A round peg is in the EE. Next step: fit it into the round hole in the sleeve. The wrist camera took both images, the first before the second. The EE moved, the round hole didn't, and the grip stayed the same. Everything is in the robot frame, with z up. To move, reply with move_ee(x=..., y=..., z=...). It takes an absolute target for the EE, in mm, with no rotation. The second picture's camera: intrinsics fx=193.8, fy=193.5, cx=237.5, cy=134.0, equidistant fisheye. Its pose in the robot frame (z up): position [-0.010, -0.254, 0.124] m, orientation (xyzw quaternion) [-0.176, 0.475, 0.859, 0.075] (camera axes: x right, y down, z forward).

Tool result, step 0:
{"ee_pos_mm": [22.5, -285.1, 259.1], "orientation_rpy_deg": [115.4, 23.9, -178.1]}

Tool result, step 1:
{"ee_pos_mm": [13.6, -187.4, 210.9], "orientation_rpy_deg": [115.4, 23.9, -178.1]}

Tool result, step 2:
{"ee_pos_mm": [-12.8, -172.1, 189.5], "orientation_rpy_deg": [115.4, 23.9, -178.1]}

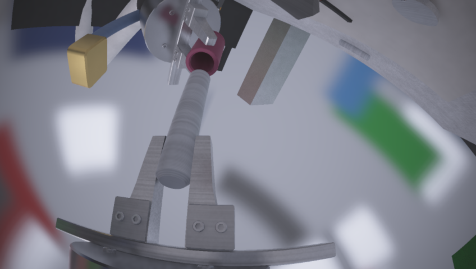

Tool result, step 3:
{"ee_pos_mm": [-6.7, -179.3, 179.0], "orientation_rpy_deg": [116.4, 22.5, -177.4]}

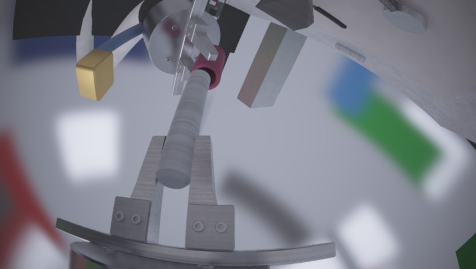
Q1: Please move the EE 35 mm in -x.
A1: move_ee(x=-41.7, y=-179.3, z=179.0)
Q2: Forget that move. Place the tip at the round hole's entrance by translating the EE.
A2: move_ee(x=-9.5, y=-165.2, z=182.3)
